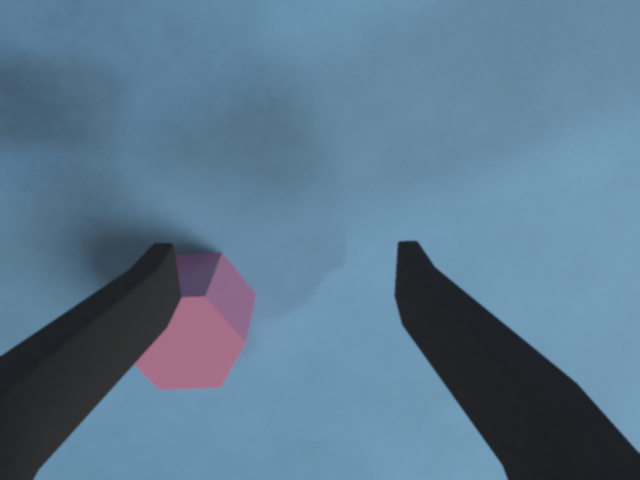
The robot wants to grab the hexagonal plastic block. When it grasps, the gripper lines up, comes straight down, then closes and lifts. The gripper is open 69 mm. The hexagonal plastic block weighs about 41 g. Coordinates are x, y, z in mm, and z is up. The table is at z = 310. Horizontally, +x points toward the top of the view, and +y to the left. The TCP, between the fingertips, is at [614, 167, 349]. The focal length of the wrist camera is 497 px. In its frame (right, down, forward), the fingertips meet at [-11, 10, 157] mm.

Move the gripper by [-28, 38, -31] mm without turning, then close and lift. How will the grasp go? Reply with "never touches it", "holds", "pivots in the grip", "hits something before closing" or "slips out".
holds

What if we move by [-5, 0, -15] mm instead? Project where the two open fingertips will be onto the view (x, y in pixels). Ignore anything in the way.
[190, 263] and [388, 261]

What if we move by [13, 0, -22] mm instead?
[189, 207] and [389, 205]

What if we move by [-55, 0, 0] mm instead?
[196, 403] and [385, 401]

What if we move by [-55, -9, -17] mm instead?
[229, 372] and [404, 371]

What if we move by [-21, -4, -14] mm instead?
[206, 303] and [397, 302]

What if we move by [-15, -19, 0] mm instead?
[240, 312] and [449, 310]

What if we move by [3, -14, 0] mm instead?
[221, 262] and [441, 260]

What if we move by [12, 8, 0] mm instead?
[146, 237] and [372, 235]
